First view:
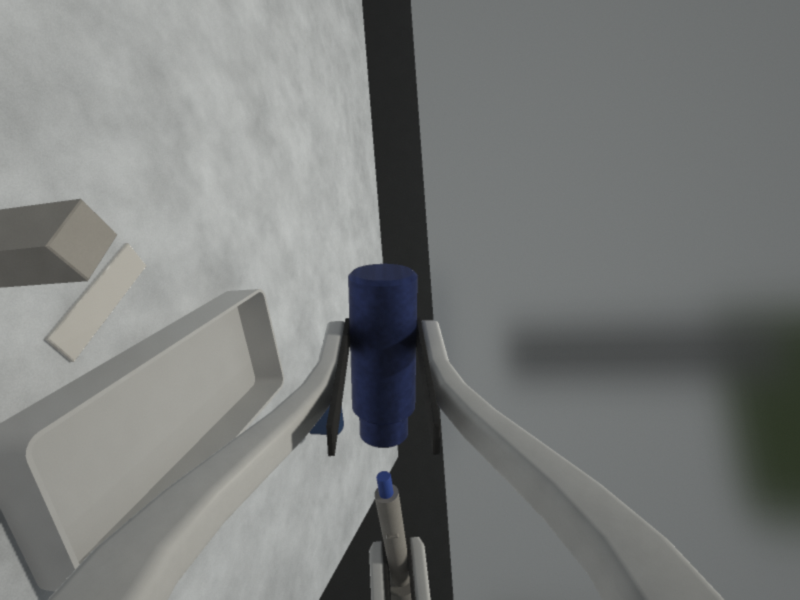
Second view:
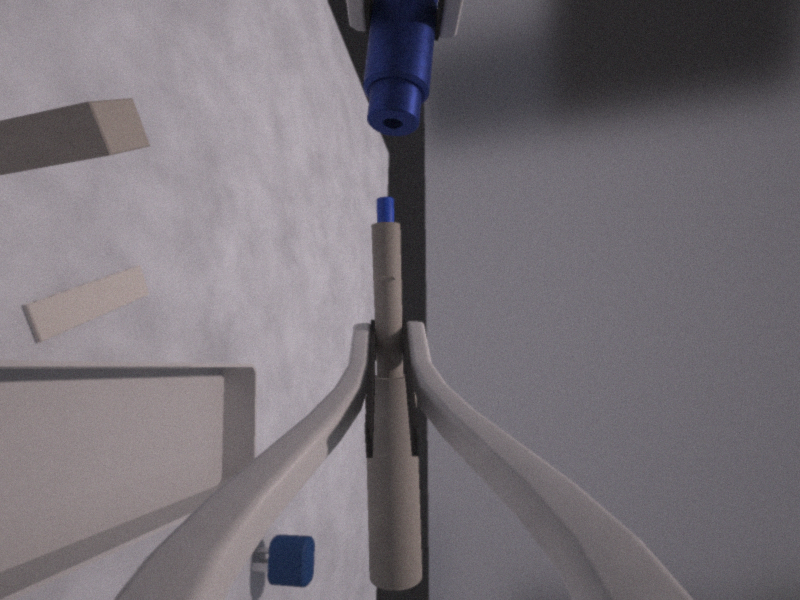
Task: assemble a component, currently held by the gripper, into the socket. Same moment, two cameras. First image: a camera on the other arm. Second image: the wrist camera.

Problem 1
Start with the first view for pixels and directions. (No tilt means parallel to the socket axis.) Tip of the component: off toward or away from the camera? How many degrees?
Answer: Toward, 4.8°
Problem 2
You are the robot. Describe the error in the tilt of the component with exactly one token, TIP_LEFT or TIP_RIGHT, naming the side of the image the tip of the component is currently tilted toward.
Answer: TIP_LEFT
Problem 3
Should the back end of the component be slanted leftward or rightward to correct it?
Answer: It should be slanted leftward.
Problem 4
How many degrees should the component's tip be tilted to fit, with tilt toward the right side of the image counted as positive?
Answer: 7.3°
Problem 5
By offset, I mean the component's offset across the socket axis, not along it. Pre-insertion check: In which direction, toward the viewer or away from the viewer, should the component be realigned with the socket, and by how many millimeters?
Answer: Toward the viewer, 3.9 mm
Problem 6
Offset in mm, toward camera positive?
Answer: -3.9 mm
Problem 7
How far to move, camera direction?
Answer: 3.9 mm toward the camera.
